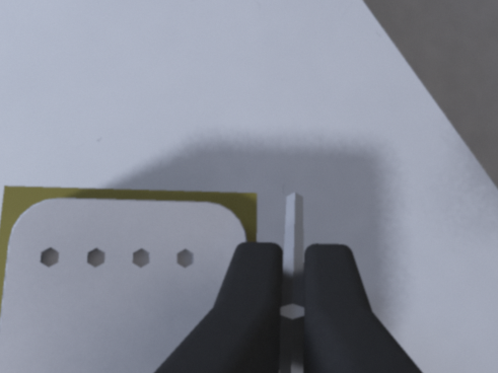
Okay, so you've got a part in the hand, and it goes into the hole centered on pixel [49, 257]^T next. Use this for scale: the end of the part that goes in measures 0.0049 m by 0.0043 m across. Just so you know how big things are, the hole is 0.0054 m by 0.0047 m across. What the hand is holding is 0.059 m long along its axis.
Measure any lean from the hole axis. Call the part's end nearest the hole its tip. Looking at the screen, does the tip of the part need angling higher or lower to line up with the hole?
Lower
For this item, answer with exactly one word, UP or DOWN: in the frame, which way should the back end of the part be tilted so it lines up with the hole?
UP
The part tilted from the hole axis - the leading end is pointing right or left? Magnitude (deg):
right, 12 deg
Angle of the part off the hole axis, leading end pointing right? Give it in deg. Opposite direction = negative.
+12
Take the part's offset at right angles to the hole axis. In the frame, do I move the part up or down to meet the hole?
down
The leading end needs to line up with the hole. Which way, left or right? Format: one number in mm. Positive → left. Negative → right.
+62.1
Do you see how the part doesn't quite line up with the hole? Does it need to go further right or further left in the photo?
It needs to go further left.
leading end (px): [294, 200]
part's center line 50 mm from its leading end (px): [292, 305]
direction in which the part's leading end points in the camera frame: [0.02, -0.23, 0.97]
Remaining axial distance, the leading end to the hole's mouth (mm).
Can't tell exactly from nearly end-on: roughly 18 to 39 mm. A side view would settle it.
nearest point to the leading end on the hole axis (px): [37, 249]
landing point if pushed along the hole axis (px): [273, 214]
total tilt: 34 deg
